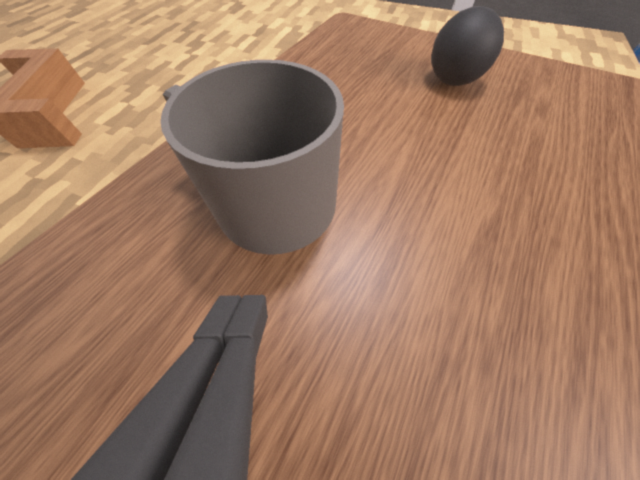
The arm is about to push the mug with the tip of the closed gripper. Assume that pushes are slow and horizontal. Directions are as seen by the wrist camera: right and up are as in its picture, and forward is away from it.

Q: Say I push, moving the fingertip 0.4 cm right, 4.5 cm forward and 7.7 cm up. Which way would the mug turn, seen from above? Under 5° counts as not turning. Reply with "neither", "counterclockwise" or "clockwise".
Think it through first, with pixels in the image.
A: The push goes from [243, 307] to [276, 142].
In the image, it goes mostly up.
The center of mass is at [263, 168]. Projected to the push's height, it's at [253, 131].
The push's line passes right of the center of mass.
Pushing up, right of the center of mass, turns it counterclockwise.
Answer: counterclockwise
